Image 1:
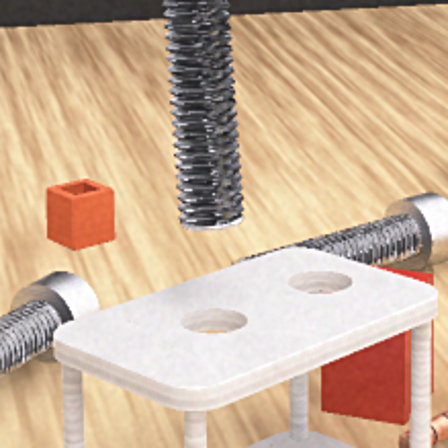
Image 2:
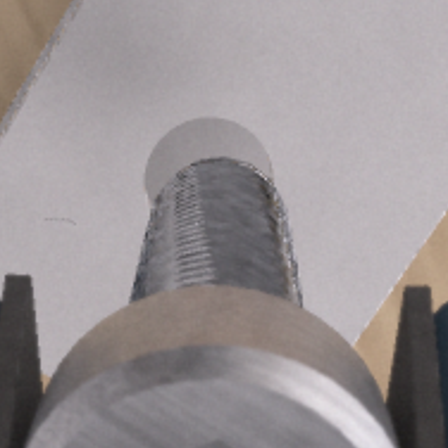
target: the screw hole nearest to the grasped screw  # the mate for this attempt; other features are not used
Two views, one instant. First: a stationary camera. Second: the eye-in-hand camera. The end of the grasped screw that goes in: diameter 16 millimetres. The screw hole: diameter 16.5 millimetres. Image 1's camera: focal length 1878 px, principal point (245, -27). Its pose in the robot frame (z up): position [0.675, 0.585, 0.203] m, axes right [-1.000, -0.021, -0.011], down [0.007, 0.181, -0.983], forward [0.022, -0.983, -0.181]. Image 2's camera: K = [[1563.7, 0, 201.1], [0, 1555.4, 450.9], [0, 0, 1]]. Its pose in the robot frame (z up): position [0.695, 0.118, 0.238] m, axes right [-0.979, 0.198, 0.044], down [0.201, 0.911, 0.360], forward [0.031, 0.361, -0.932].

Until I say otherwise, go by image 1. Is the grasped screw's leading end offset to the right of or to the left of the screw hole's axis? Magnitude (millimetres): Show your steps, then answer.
Leading end at (212, 222), screw hole at (213, 320)
Gap along the axis ≈ 24.5 mm
Pushed straight in, it lands at (213, 320)
Its miss has a component of 0.0 px to the left
Scale that way ≈ 4.18 px/mm
Offset = 0.0 / 4.18 = 0.0 mm
=> 0.0 mm
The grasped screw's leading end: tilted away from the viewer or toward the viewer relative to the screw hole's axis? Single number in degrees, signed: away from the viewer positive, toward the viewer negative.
-1
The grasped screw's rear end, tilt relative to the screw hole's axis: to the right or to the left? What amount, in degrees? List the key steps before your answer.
Leading end at (212, 222)
50 mm back along its center line: (196, 13)
If it were straight, that would be at (209, 14)
The difference has a component of 12.4 px to the left
At about 4.31 px/mm, that's 12.4 / 4.31 = 2.9 mm
Its rear end leans asin(2.9 / 50) = 3° that way, so its leading end points to the right
=> left, 3°
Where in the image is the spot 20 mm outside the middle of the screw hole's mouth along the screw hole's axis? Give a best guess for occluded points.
(212, 240)
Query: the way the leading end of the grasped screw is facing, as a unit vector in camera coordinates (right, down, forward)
[0.07, 0.98, 0.16]
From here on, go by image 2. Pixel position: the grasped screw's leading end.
(219, 225)
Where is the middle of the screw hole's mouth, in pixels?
(208, 182)
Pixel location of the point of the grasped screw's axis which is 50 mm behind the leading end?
(215, 357)
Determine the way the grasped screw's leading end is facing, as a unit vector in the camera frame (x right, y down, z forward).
[0.02, -0.35, 0.93]
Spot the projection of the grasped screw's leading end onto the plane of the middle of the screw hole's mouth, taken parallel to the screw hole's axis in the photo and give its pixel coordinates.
(208, 182)
